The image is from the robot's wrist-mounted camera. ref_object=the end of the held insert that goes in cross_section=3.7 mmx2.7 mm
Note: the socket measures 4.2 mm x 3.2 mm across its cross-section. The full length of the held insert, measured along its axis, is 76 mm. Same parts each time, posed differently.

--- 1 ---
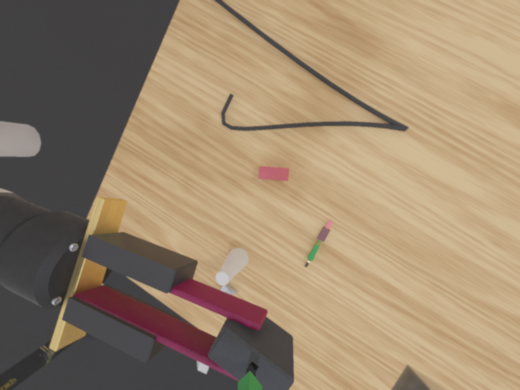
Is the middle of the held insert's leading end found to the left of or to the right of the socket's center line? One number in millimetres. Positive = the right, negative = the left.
-0.9
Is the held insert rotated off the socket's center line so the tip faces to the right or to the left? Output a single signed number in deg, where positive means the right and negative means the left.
-4.6
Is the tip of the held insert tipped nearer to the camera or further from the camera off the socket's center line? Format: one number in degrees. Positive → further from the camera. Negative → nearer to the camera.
10.4
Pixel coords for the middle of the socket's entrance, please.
[253, 366]
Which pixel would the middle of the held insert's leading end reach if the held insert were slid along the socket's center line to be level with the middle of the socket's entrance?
[251, 367]
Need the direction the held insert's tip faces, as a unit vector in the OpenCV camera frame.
[0.00, 0.18, 0.98]

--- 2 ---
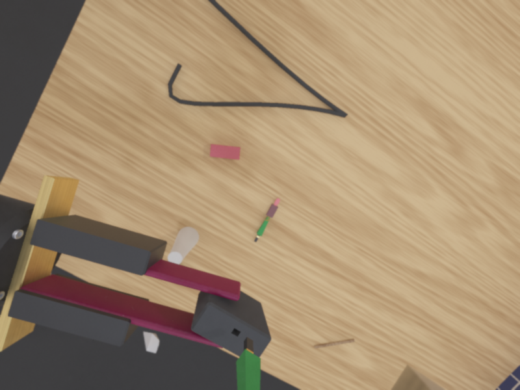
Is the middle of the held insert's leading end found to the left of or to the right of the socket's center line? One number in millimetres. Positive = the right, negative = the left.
5.9
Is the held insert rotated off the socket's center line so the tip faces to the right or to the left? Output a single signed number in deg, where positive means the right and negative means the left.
5.2
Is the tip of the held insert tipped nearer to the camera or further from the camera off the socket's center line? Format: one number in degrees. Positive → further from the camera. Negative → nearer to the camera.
-0.2
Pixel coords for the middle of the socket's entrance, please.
[235, 332]
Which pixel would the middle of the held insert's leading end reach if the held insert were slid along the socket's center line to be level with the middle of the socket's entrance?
[246, 325]
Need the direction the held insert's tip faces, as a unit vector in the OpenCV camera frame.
[-0.05, -0.08, 1.00]

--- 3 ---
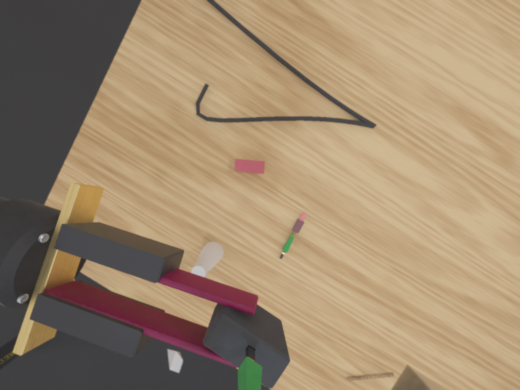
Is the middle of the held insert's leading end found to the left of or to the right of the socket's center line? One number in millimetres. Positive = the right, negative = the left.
0.0
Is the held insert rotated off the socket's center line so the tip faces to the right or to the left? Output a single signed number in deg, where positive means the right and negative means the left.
0.0
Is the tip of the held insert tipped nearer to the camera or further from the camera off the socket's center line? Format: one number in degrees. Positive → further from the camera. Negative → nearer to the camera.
0.0
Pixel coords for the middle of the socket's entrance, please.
[250, 350]
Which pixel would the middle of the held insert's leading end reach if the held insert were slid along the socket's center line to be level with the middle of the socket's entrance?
[250, 350]
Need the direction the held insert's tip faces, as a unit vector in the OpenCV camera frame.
[-0.02, 0.01, 1.00]

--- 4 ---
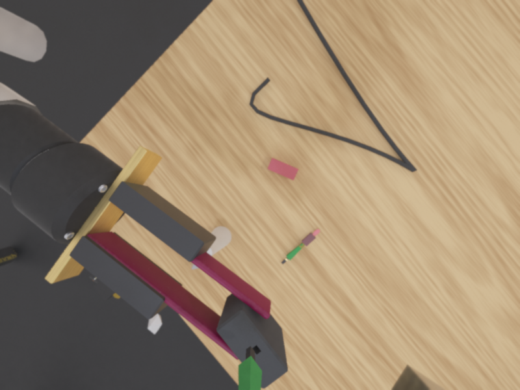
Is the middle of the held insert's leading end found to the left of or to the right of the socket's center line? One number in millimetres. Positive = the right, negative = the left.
-3.1
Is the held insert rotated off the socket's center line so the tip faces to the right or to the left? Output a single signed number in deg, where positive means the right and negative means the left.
-1.5
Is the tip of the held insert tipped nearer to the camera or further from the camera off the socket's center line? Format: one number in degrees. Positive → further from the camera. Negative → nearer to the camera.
2.0
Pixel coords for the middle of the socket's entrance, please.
[256, 349]
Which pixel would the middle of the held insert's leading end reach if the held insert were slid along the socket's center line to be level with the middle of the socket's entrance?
[251, 337]
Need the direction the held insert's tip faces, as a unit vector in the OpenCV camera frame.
[-0.02, 0.01, 1.00]

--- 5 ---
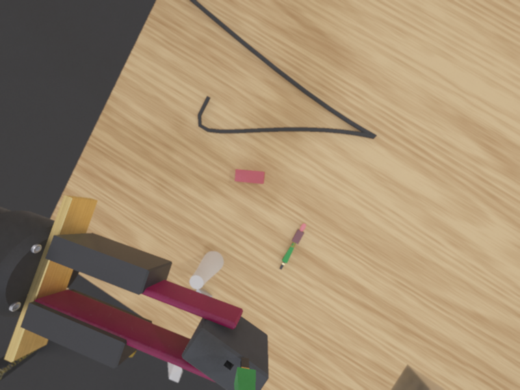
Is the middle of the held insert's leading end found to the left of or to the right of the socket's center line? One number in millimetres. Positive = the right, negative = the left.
7.3
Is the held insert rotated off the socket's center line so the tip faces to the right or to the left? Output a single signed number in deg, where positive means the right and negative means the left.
-4.7
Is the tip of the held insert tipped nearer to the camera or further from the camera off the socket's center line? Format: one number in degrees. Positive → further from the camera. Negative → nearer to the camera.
4.2
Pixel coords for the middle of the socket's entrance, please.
[228, 365]
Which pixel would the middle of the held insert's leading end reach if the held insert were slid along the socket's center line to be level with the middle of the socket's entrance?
[244, 360]
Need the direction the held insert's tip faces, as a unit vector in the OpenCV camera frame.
[-0.07, 0.10, 0.99]

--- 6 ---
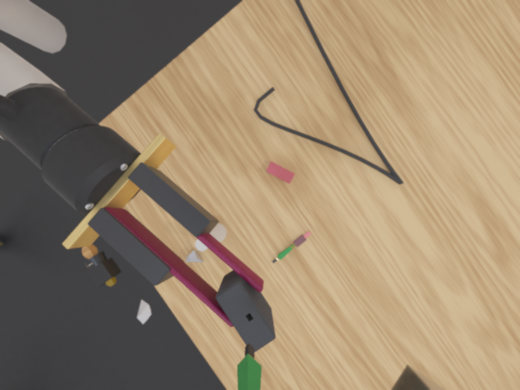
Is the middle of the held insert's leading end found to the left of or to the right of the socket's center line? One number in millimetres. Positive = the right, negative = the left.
0.8
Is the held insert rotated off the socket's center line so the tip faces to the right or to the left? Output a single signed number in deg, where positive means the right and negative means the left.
-0.8
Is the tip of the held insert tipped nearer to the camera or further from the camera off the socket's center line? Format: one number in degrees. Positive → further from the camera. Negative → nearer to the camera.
-1.9
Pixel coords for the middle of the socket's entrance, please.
[249, 317]
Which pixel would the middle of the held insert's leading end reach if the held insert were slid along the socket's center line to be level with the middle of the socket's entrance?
[250, 319]
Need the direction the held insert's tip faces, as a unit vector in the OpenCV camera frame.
[-0.03, -0.02, 1.00]
